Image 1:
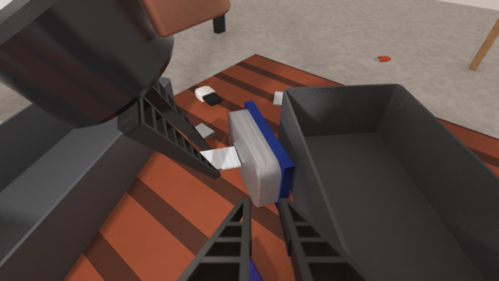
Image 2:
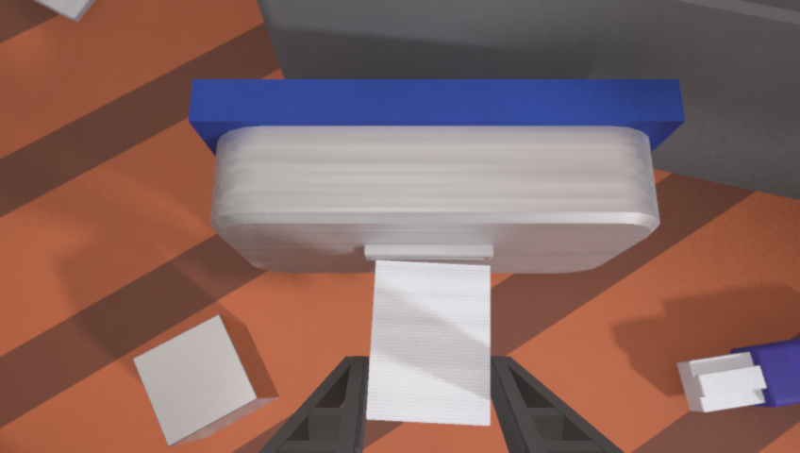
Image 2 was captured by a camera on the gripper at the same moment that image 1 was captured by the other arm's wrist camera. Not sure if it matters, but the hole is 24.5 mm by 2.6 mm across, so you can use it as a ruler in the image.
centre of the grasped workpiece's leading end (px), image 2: [432, 263]
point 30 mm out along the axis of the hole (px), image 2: [430, 407]
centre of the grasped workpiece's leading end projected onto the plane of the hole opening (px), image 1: [238, 155]
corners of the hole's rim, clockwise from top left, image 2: [370, 257], [487, 257], [485, 260], [370, 260]
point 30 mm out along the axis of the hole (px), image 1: [204, 161]
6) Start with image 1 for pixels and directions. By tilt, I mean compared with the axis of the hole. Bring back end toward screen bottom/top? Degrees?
Toward screen bottom, 3°
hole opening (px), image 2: [428, 258]
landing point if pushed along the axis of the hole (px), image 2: [432, 260]
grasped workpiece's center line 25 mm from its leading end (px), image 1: [209, 160]
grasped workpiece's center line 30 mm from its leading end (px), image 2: [428, 411]
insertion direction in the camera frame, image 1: [0.94, -0.21, 0.26]
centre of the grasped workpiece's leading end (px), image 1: [237, 156]
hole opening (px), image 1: [238, 154]
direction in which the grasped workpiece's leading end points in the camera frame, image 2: [0.05, -0.95, 0.30]
